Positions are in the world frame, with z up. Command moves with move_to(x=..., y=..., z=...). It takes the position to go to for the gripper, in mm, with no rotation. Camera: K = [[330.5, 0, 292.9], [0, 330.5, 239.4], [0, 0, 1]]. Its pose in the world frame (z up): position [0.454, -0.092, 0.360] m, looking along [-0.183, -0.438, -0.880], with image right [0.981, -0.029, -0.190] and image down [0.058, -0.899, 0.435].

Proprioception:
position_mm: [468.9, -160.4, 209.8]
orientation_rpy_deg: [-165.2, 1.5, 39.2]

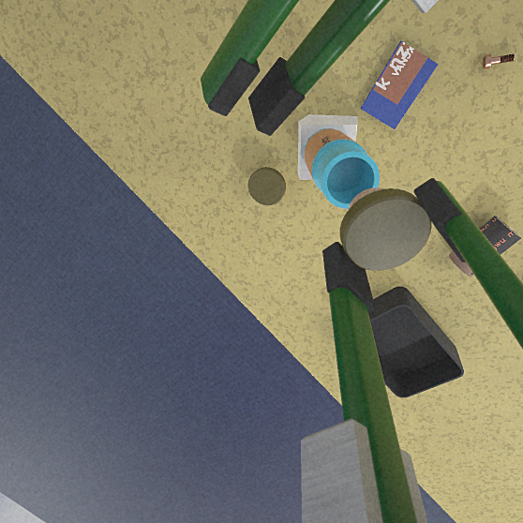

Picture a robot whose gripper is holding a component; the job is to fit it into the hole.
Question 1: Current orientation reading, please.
[-165.2, 1.5, 39.2]
